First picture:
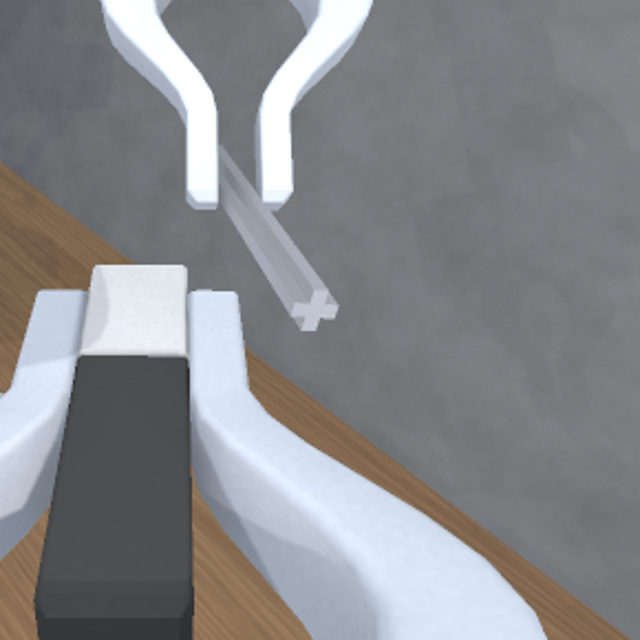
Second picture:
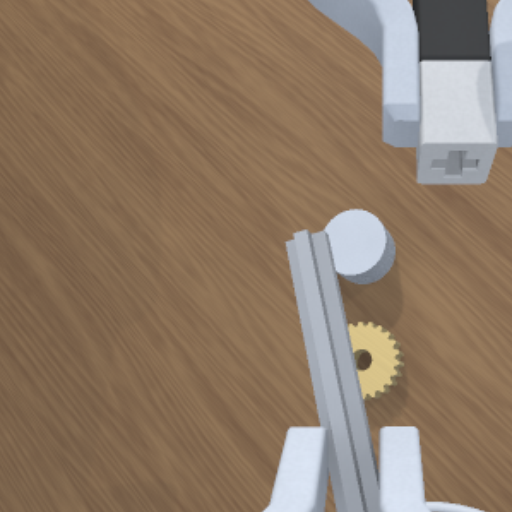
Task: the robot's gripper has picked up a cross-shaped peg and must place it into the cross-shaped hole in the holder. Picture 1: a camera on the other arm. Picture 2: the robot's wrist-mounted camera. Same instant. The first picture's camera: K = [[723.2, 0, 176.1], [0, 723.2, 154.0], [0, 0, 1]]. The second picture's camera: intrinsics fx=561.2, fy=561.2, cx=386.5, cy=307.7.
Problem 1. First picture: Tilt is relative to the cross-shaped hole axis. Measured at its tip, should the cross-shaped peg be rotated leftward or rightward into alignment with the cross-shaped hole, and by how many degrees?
Leftward, 13°

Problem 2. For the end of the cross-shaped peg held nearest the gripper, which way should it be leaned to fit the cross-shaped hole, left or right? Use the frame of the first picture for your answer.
right

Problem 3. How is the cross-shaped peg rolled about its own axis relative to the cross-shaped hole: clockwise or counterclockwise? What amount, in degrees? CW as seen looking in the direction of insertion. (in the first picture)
counterclockwise, 12°

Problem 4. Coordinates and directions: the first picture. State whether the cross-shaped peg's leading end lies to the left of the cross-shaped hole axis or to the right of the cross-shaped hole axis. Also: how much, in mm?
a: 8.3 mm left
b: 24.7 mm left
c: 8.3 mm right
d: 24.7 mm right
d

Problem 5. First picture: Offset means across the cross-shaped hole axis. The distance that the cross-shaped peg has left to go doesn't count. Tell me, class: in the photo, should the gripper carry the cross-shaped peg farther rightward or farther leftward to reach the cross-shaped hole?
It should carry it farther leftward.

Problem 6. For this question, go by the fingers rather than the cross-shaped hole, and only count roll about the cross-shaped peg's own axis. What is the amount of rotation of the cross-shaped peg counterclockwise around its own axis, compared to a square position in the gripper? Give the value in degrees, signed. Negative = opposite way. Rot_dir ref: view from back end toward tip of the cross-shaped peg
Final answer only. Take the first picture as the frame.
12

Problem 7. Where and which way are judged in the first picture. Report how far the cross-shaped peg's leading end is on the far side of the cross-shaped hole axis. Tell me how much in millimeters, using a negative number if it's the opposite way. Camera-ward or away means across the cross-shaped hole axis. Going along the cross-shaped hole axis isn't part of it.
12.0

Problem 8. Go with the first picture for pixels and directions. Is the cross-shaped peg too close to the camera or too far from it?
Too far

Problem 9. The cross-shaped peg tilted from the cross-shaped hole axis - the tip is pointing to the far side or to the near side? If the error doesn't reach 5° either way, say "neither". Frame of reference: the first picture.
neither

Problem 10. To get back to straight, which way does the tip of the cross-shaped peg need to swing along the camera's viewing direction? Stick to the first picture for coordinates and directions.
Away from the camera
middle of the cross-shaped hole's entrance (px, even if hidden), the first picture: (140,303)
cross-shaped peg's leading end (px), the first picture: (314,310)
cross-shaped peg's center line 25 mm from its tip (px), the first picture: (262,232)
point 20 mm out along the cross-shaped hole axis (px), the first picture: (146,225)
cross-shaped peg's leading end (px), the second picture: (307,238)
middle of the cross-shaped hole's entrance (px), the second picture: (455,164)
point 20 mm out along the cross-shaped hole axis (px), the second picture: (460,273)
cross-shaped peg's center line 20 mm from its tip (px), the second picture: (328,344)
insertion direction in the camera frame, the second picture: [0.00, -0.95, 0.31]
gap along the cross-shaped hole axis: 9.7 mm
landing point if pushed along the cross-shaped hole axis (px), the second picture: (309,190)
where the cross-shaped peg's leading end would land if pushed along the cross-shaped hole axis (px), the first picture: (326,354)

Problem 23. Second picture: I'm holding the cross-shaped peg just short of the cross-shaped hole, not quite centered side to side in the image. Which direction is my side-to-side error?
Leftward.

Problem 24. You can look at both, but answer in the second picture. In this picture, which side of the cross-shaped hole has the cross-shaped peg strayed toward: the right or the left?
It has strayed toward the left.
